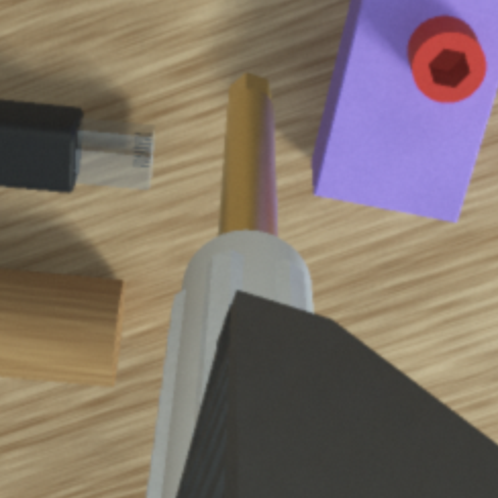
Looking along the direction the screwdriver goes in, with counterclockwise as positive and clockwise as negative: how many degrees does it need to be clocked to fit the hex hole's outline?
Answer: 7.4°
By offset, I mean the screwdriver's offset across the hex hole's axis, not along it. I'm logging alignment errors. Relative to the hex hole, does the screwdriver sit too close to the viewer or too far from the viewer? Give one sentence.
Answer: It sits too close to the viewer.
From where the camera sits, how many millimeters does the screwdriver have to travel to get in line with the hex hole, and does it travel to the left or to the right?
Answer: 35.0 mm, to the right
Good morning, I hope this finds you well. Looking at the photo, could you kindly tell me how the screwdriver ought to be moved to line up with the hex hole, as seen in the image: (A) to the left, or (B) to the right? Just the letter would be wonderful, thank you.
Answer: B
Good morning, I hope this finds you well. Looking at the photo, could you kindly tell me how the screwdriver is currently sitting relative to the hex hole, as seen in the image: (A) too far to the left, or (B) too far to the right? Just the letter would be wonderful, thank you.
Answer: A
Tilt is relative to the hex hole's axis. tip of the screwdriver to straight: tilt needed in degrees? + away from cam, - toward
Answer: -3.1°
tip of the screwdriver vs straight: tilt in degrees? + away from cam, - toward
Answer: +3.1°
